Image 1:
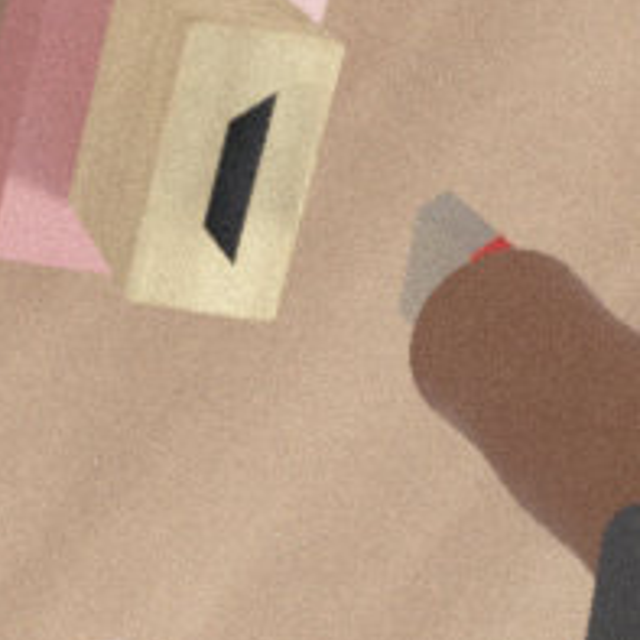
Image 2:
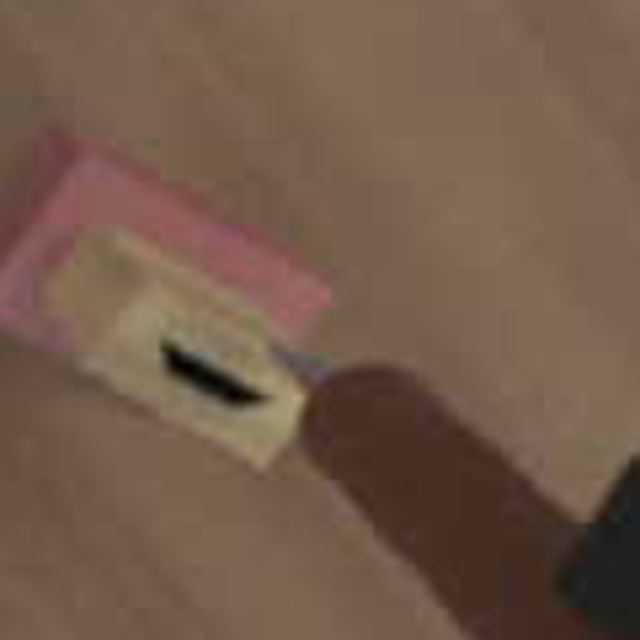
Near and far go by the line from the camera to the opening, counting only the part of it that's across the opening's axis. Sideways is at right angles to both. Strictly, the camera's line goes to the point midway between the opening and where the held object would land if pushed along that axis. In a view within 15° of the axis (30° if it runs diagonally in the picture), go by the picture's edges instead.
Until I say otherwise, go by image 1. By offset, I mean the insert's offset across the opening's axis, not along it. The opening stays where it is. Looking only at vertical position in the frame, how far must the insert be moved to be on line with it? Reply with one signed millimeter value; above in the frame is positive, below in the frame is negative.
+0.8 mm

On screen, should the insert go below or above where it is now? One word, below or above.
above

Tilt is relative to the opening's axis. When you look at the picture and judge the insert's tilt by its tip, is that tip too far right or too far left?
The tip is too far left.

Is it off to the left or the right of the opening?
right

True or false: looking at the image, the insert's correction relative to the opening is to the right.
False

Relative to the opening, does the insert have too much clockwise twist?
No.

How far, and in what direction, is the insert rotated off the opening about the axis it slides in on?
4.7 degrees counterclockwise

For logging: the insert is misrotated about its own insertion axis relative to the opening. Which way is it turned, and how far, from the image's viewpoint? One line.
counterclockwise 4.7 degrees
